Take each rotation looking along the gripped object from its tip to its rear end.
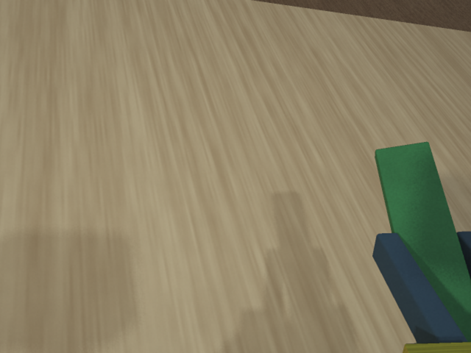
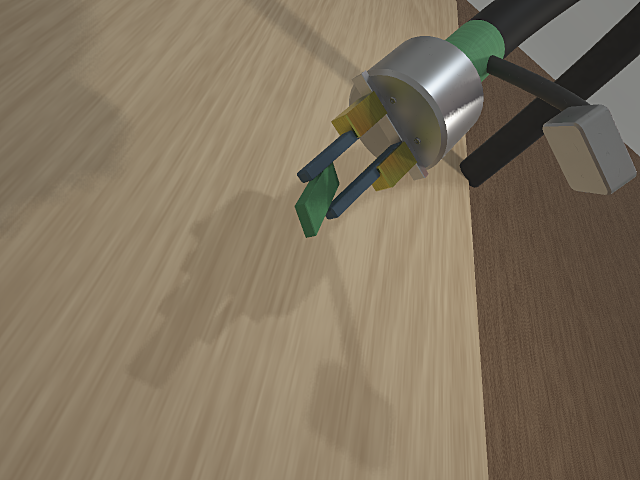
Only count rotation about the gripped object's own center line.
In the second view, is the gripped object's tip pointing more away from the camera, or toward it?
toward

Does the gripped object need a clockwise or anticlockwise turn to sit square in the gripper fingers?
anticlockwise
